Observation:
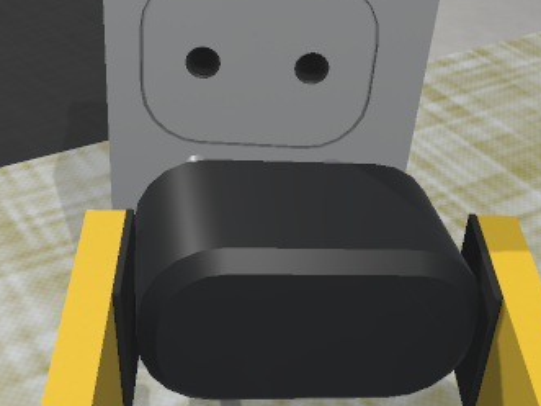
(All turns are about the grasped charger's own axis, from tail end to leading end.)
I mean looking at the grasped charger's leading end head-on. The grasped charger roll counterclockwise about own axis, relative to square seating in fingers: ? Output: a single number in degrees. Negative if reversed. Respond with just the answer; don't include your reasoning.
4.4

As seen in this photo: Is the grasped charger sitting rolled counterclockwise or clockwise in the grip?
clockwise

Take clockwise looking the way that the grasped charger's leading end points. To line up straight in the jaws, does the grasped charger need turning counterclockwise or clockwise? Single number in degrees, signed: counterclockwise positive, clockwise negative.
4.4

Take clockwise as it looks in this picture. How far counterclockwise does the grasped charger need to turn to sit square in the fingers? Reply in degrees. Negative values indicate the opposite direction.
4.4
